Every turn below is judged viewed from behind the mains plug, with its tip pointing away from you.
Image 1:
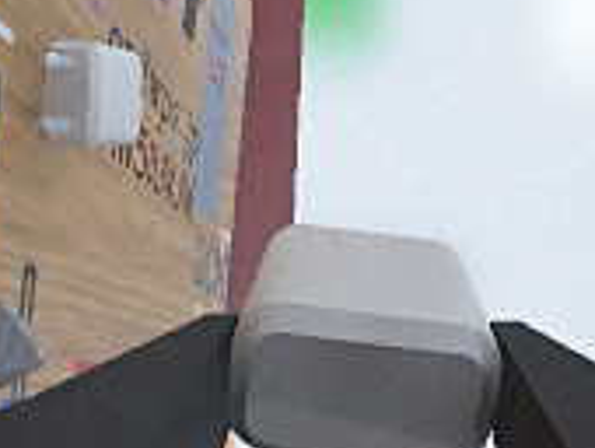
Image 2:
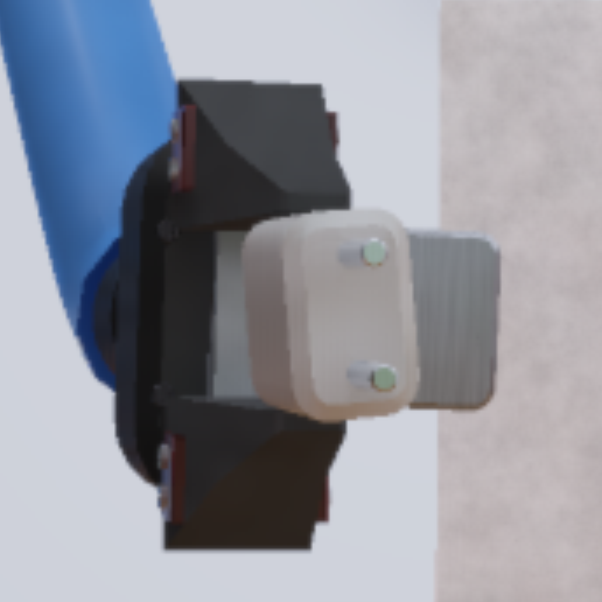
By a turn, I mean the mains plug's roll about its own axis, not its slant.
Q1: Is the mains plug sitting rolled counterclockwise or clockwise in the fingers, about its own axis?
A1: Clockwise

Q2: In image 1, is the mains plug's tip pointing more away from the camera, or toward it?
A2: Away

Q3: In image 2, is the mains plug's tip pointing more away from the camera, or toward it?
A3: Toward
